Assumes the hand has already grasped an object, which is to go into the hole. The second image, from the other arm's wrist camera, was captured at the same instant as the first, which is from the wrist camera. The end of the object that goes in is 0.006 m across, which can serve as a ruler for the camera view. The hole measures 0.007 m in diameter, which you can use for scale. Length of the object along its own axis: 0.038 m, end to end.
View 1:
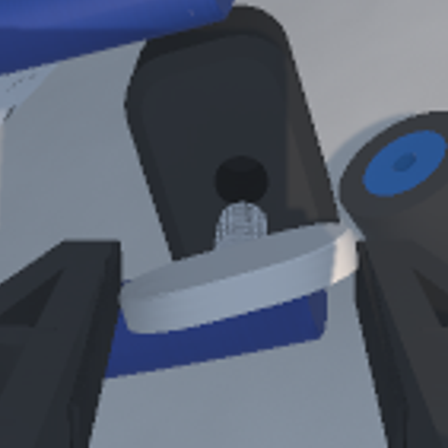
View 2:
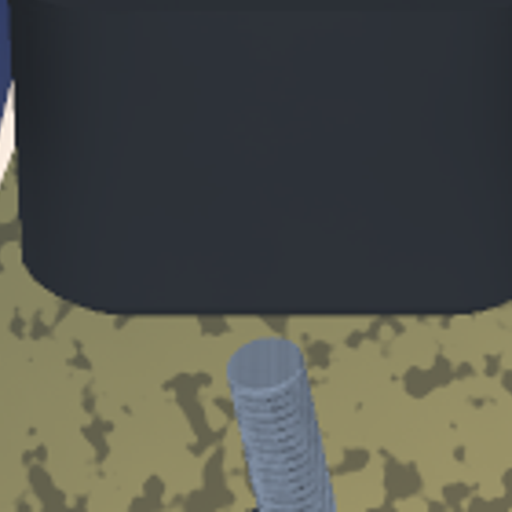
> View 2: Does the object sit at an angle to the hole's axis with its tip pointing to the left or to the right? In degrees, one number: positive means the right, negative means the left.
-10

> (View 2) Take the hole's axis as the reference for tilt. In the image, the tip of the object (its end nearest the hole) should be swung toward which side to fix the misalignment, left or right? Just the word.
right

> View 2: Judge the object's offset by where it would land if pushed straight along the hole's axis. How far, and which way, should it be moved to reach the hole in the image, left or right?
1.9 mm right

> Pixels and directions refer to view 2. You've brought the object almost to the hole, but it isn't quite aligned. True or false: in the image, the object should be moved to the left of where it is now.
False
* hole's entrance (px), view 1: (241, 181)
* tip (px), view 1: (242, 225)
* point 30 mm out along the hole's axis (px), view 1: (241, 265)
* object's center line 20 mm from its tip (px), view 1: (239, 257)
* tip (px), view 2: (264, 362)
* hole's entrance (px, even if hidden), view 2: (289, 227)
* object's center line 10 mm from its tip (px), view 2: (288, 468)
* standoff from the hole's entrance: 11.5 mm
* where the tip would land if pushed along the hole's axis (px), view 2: (263, 231)
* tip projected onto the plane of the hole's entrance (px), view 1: (242, 195)
